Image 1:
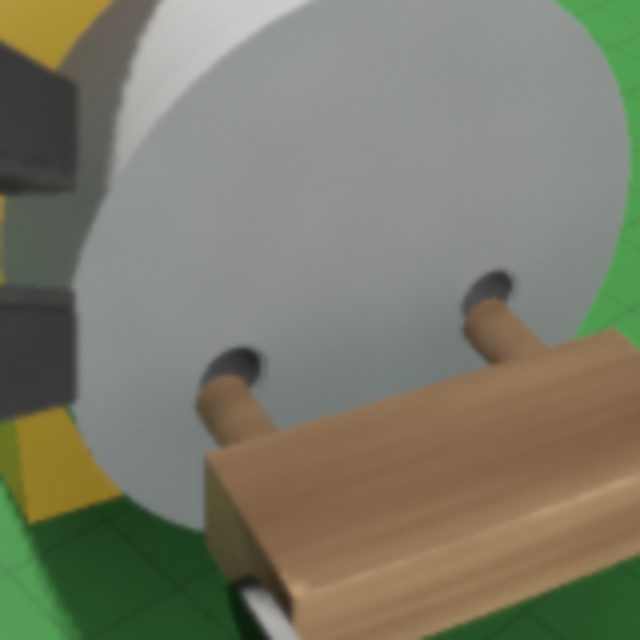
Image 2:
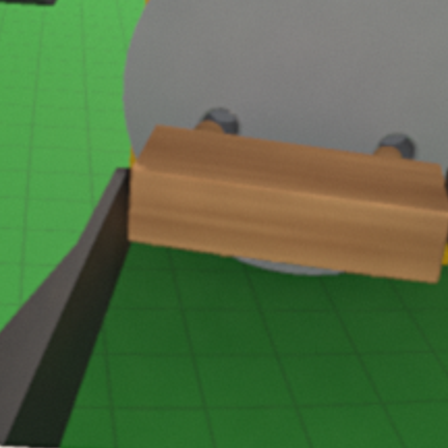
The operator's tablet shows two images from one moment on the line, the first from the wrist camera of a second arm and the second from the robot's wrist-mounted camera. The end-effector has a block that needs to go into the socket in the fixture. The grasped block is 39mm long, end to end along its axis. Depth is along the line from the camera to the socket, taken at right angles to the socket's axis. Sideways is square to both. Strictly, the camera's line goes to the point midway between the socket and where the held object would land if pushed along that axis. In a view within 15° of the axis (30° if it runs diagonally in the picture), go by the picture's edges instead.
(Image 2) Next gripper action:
Tilt the block's back end 2° right, pivoting on its leading end. Shift the block 2 mm right and 1 mm closer to the camera. Then push it straight in.
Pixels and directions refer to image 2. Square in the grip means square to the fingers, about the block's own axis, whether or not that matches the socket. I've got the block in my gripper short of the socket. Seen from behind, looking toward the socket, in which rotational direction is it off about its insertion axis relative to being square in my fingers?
Clockwise
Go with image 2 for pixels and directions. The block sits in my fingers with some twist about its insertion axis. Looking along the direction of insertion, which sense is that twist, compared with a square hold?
Clockwise
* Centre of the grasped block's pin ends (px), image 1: (356, 355)
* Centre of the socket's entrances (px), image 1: (367, 337)
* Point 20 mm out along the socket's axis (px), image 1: (455, 433)
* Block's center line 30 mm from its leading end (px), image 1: (482, 510)
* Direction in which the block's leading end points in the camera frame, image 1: [-0.32, -0.56, 0.76]
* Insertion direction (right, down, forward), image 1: [-0.35, -0.55, 0.75]
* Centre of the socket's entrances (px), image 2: (308, 141)
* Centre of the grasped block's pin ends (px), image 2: (297, 148)
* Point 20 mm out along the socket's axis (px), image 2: (308, 179)
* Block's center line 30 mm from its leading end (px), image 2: (289, 208)
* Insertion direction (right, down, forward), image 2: [0.00, -0.33, 0.94]
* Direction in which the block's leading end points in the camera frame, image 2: [0.04, -0.33, 0.94]
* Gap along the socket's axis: 1 mm
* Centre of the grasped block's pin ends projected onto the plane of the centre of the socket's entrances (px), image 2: (297, 146)
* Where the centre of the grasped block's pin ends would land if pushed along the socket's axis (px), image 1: (352, 351)
